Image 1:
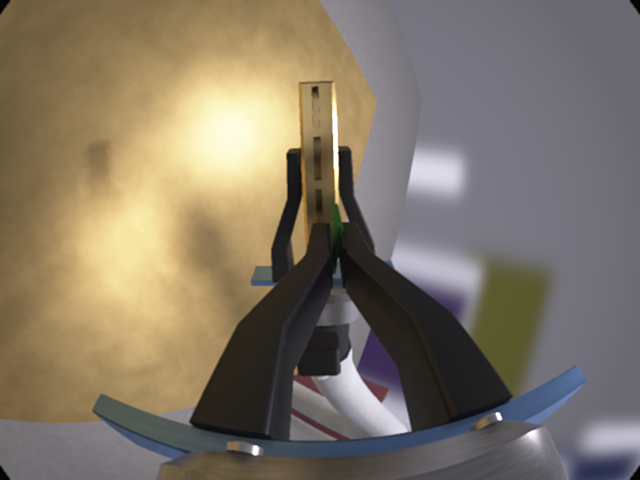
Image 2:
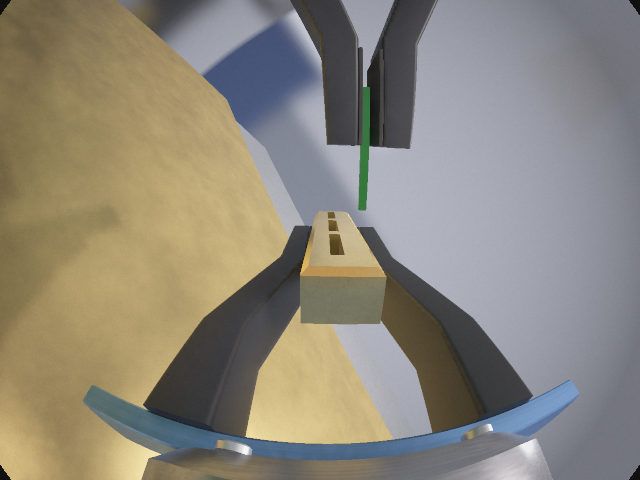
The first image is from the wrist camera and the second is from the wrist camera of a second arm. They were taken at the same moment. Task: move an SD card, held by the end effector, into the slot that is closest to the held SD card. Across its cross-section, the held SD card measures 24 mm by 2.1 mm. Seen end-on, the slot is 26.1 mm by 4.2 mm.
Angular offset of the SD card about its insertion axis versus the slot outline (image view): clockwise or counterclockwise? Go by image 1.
clockwise

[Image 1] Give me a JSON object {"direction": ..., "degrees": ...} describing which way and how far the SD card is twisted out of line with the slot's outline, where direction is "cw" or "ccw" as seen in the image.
{"direction": "cw", "degrees": 8}

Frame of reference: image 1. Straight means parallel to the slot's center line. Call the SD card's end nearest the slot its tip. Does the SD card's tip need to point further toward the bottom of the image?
Yes

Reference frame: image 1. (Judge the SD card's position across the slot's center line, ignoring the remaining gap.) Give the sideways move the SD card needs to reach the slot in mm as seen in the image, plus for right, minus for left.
-7.5 mm

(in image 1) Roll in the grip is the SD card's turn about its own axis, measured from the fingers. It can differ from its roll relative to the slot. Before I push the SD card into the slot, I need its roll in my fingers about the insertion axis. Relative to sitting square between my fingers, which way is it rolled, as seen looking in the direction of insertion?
Clockwise

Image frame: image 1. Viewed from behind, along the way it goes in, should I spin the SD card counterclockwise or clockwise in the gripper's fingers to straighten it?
counterclockwise

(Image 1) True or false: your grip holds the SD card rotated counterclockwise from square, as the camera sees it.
False

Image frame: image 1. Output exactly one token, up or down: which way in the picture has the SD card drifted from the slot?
down
